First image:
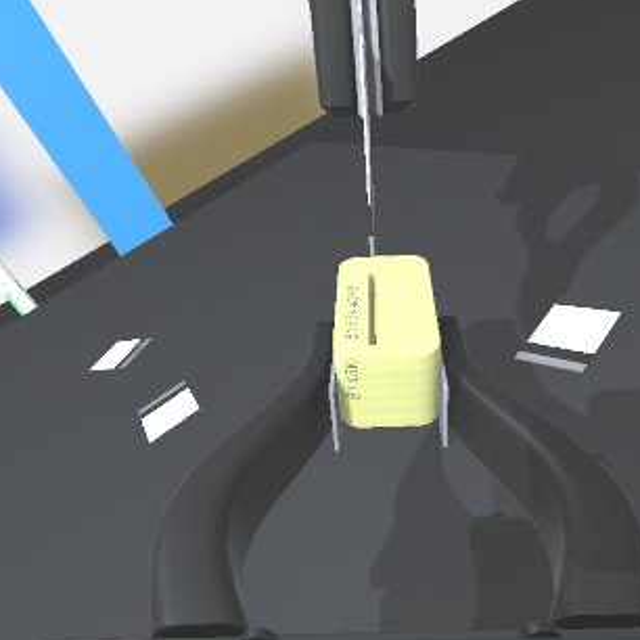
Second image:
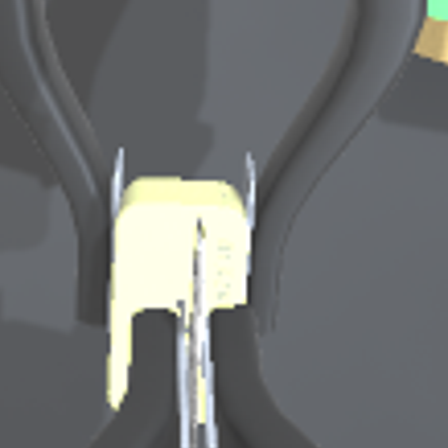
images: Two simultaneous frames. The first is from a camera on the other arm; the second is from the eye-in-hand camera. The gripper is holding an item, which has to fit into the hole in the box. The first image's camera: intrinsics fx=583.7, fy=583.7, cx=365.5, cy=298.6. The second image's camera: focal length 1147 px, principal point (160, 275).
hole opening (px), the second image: (194, 306)
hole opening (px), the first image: (372, 305)
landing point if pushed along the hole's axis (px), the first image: (377, 328)
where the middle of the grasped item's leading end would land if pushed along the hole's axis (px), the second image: (191, 258)
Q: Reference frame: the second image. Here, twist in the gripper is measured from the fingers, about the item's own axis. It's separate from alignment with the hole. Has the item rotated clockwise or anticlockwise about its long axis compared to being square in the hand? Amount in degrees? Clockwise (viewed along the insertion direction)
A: 6° clockwise
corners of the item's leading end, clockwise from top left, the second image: (196, 219), (201, 219), (190, 388), (185, 387)
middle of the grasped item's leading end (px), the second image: (193, 305)
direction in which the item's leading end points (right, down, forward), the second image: [0.01, -0.28, 0.96]
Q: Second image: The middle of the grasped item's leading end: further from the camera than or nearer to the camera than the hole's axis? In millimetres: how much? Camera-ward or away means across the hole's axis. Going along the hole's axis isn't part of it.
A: 9 mm nearer
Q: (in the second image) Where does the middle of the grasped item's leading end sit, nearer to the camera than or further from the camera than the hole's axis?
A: nearer
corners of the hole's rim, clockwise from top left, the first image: (369, 272), (374, 272), (376, 343), (369, 344)
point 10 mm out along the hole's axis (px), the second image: (195, 325)
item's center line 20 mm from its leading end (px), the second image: (195, 350)
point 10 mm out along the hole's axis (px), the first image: (370, 269)
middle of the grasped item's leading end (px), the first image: (371, 219)
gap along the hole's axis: 27 mm
